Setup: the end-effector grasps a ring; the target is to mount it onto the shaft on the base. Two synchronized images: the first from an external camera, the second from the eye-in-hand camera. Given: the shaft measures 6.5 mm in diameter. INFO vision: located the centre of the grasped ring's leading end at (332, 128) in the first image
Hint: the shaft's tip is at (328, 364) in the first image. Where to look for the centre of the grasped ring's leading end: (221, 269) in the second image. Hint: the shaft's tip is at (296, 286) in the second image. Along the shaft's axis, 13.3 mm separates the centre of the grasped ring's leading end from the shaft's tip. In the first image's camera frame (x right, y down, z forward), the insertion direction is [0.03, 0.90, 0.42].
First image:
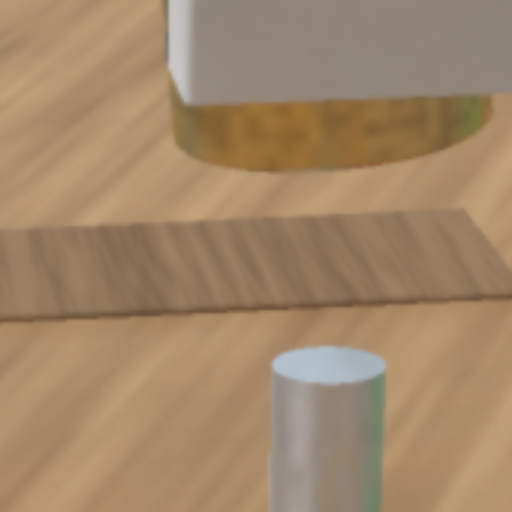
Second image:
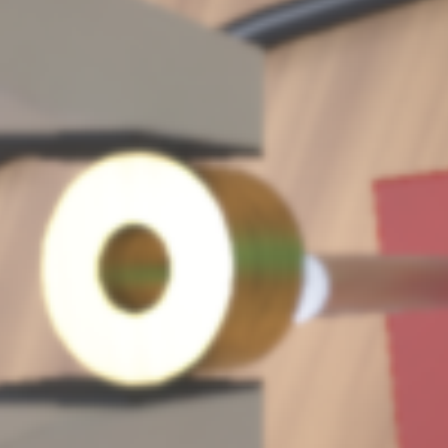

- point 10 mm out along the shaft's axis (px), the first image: (333, 193)
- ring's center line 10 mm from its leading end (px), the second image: (143, 268)
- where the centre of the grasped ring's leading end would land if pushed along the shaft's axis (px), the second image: (297, 269)
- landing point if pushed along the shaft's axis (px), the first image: (326, 355)
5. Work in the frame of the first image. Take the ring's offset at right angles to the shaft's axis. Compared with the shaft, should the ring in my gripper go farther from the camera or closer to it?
It should go closer to the camera.
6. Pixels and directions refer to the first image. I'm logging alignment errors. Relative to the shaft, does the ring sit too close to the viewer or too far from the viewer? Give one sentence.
It sits too far from the viewer.
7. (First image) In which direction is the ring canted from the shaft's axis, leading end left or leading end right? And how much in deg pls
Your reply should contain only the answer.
right, 5 degrees
